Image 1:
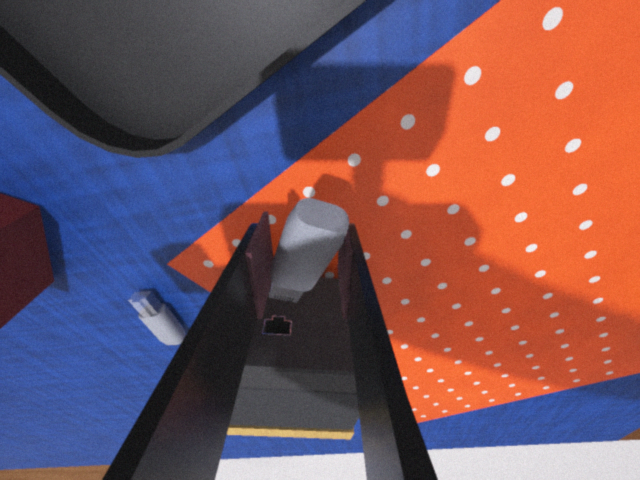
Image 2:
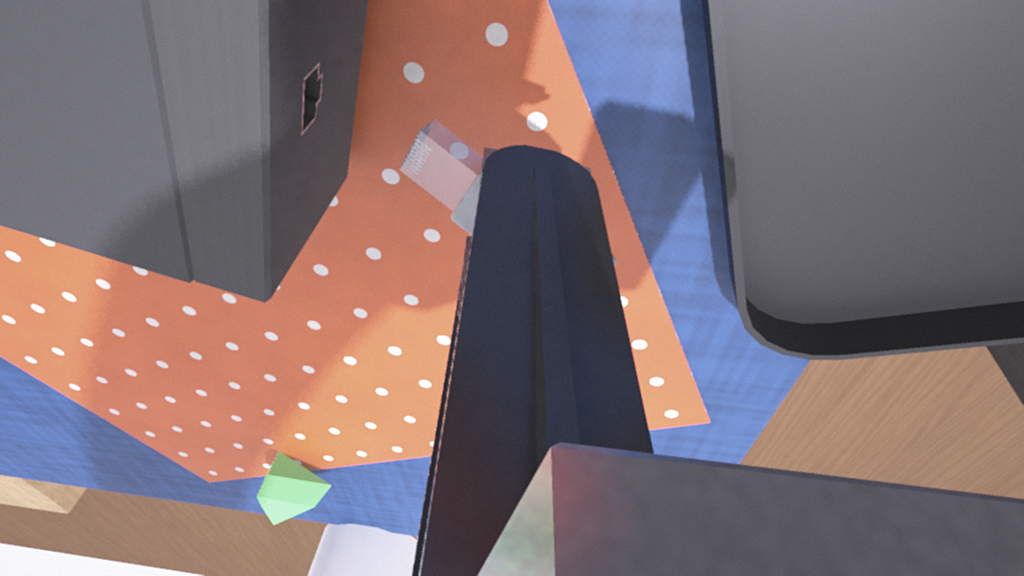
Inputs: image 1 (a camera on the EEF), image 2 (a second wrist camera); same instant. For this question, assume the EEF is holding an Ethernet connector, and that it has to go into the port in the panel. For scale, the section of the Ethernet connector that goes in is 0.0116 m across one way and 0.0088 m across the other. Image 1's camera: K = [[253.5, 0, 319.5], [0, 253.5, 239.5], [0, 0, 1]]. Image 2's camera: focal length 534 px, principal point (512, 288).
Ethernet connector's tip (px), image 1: (284, 293)
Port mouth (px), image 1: (277, 327)
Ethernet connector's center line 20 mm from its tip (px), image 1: (295, 269)
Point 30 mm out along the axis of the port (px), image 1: (277, 282)
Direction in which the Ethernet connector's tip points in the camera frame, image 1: [-0.32, 0.58, 0.75]
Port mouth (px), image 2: (310, 99)
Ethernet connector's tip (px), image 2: (416, 144)
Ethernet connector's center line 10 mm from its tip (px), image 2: (453, 173)
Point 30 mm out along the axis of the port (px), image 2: (450, 149)
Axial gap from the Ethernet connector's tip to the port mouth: 22.6 mm
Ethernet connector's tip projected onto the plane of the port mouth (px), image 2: (312, 107)
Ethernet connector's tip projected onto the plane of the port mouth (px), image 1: (283, 324)
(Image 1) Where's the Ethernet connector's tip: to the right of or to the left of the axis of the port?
Right
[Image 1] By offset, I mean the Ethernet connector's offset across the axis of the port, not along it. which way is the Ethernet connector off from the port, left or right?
right
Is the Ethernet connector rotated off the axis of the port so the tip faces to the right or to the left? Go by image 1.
Left
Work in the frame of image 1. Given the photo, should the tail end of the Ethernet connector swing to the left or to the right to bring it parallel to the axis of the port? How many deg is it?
11° left
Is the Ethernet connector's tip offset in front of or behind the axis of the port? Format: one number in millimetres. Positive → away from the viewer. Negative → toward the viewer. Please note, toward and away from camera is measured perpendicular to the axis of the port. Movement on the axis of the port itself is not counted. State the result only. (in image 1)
1.1
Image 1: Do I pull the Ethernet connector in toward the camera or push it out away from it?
Pull it in toward the camera, 1.1 mm.
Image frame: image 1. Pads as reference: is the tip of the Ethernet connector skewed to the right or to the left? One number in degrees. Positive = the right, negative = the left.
-19
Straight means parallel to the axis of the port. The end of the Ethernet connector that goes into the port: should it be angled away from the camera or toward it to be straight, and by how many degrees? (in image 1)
Toward the camera, 16°
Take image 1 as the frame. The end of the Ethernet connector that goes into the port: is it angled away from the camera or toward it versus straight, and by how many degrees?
Away from the camera, 16°
